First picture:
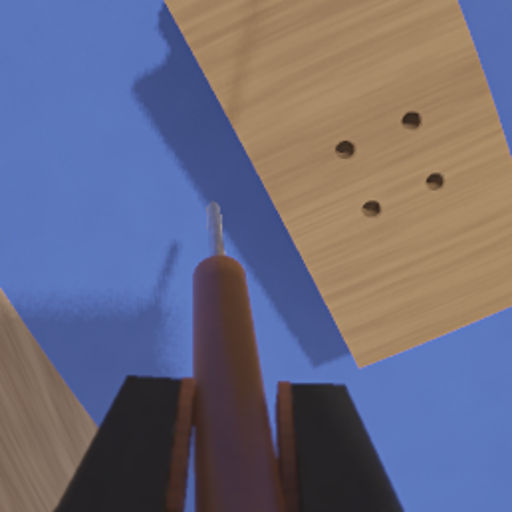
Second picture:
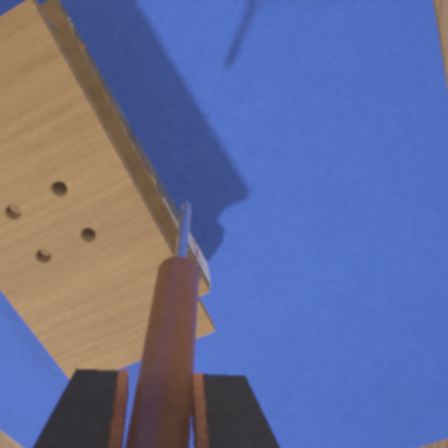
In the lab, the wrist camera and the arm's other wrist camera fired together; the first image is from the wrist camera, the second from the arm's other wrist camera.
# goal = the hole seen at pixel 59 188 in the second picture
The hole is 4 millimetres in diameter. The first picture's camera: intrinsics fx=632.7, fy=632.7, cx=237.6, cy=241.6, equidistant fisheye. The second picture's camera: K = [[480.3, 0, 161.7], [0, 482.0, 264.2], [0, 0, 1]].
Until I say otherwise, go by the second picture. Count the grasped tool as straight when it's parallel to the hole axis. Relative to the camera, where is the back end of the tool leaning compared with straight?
Away from the camera
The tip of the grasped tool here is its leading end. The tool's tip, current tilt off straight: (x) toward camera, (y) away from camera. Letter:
x
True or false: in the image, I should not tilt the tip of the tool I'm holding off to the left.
False
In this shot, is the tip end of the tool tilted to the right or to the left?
It's tilted to the right.
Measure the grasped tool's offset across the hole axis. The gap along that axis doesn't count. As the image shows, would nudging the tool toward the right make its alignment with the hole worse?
Yes
